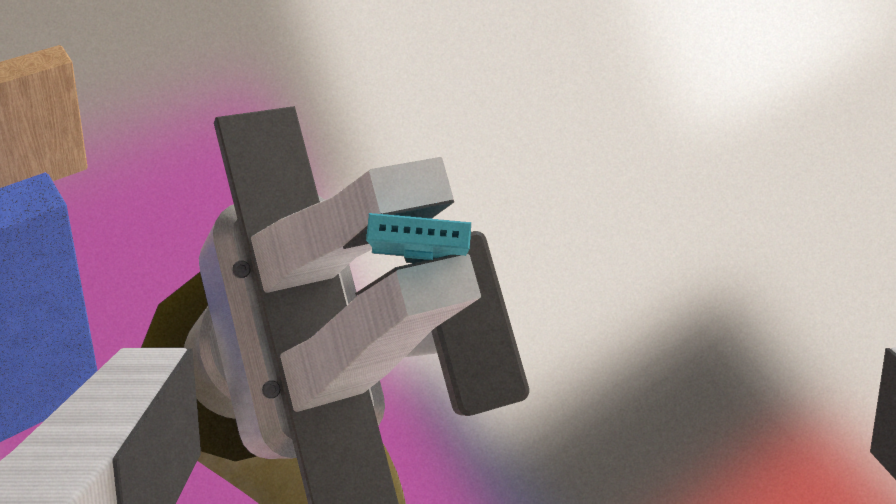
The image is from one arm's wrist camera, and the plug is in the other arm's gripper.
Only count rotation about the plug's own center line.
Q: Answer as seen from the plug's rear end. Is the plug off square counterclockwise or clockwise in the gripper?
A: counterclockwise
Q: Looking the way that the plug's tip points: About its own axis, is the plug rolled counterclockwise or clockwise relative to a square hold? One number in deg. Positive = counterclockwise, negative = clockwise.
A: 20
